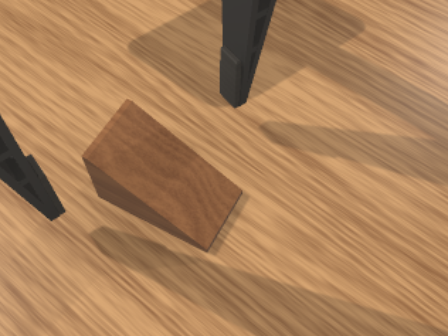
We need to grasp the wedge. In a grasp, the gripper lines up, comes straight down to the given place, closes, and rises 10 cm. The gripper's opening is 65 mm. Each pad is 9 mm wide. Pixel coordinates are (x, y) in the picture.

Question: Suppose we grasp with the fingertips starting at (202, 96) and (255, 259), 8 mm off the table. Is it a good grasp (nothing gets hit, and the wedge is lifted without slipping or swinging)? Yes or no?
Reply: No
